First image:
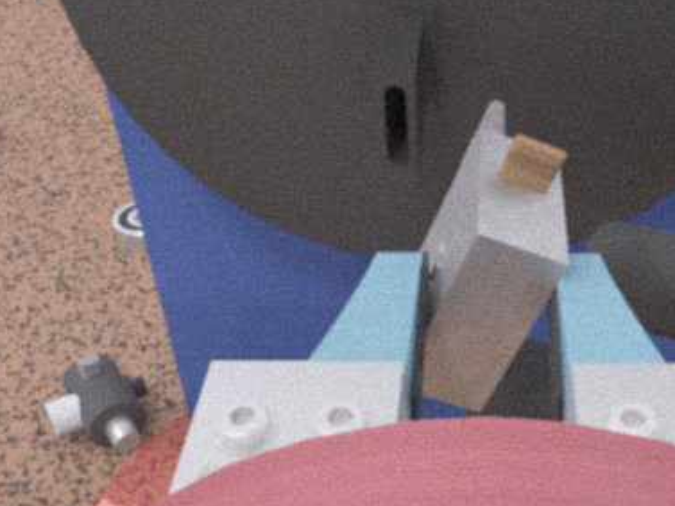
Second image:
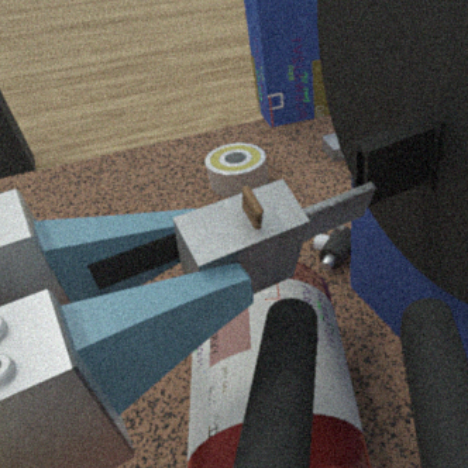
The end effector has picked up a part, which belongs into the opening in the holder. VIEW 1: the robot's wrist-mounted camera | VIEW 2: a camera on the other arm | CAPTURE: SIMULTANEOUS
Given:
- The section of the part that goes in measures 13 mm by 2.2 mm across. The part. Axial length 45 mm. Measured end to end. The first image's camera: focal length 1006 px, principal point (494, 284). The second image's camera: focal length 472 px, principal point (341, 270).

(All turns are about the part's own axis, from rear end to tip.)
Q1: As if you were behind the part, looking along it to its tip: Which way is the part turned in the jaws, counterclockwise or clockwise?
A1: clockwise
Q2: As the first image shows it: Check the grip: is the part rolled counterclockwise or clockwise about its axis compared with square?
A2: clockwise
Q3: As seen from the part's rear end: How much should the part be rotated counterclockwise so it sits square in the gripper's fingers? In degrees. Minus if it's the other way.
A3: 23
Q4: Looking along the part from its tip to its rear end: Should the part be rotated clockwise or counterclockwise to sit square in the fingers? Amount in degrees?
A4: clockwise, 23 deg
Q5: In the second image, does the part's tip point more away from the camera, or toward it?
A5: away
